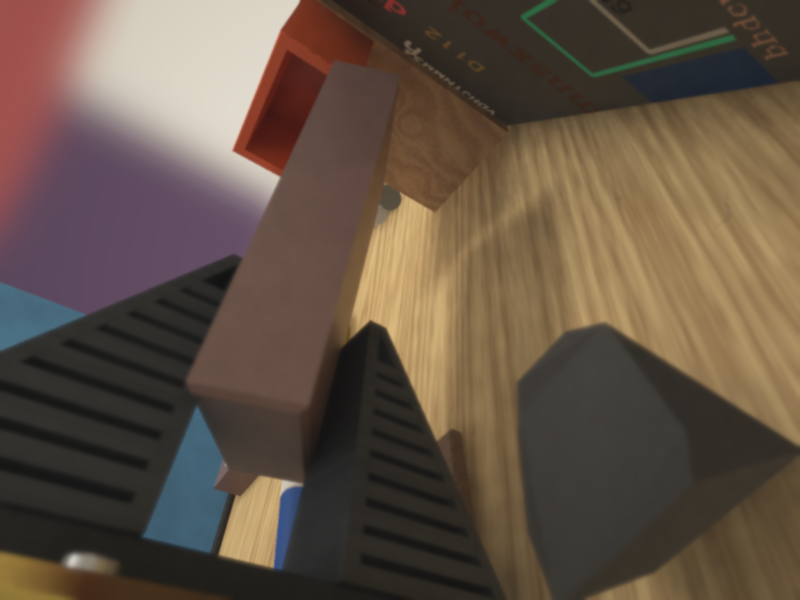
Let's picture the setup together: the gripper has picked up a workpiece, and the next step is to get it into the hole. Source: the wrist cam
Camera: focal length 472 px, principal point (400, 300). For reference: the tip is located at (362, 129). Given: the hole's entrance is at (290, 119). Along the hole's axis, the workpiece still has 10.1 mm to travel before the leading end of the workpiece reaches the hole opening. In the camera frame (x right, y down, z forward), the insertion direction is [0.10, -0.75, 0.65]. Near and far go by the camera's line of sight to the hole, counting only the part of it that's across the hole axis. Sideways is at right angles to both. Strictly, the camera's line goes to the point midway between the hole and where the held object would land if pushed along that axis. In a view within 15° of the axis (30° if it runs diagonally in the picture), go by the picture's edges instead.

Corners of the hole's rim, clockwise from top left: (286, 49), (343, 86), (293, 176), (244, 149)
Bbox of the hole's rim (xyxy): [244, 49, 343, 176]
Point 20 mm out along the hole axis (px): (273, 154)
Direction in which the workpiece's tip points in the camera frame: [0.14, -0.79, 0.60]
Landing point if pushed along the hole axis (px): (367, 112)
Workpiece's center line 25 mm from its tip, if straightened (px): (347, 179)
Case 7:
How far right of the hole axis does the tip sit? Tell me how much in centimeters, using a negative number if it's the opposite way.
2.07
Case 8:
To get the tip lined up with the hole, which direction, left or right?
Left
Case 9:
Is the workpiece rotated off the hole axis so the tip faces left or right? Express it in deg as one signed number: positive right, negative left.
1
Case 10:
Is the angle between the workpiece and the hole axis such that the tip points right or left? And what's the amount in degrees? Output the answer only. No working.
Right, 1 degree
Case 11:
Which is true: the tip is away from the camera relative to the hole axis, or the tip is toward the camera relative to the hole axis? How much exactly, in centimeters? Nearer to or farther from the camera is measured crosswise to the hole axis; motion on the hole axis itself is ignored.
Toward, 1.44 cm
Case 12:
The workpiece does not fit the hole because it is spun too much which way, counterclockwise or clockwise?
counterclockwise
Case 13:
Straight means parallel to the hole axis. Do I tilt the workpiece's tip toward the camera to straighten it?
No.
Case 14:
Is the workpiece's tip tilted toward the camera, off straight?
Yes.
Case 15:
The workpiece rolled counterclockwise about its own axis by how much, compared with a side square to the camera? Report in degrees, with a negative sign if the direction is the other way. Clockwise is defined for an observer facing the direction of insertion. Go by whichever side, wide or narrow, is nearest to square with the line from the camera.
11
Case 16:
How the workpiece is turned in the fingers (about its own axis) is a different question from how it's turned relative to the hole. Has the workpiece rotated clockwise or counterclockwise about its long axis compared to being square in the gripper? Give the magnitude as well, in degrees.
Counterclockwise, 25 degrees
